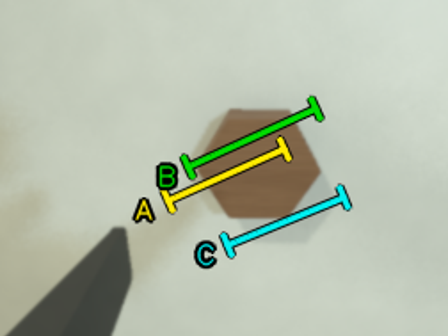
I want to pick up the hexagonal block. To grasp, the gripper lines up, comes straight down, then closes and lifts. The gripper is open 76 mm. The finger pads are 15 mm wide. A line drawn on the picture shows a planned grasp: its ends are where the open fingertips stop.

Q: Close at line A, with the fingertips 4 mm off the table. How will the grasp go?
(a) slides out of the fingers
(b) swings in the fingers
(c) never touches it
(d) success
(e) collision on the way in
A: e
